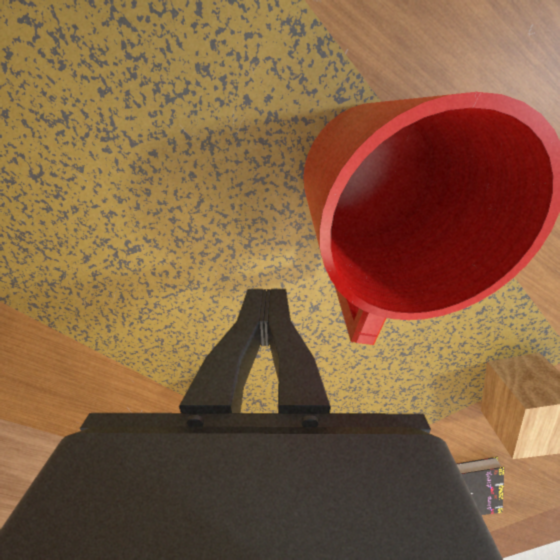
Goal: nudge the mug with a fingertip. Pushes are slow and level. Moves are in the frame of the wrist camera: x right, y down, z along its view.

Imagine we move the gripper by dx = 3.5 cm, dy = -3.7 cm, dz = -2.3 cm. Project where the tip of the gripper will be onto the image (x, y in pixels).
(339, 226)

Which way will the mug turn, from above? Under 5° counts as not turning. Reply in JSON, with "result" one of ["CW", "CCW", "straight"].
{"result": "CW"}
